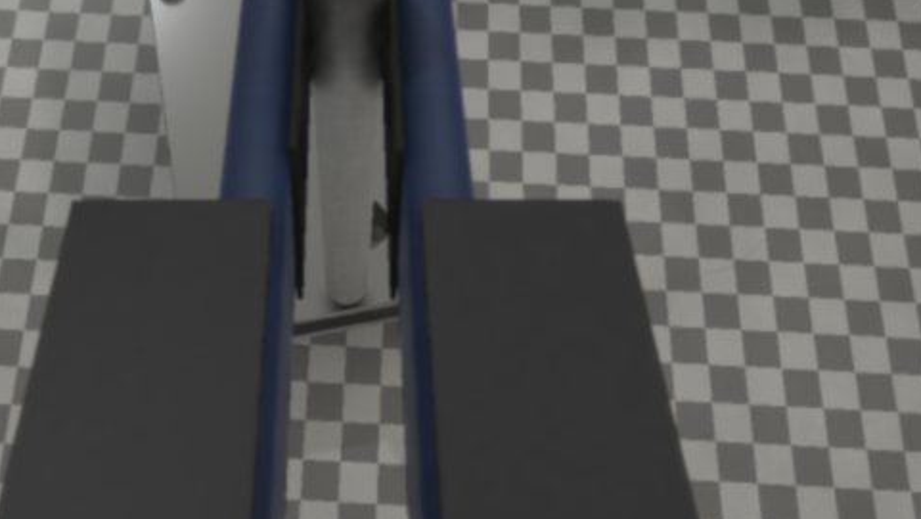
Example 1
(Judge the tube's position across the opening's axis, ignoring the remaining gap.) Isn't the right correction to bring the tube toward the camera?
No
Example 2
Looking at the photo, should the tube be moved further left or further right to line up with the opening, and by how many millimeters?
Further right, 3.0 mm
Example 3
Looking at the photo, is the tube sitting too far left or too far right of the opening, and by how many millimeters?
Too far left, 3.0 mm
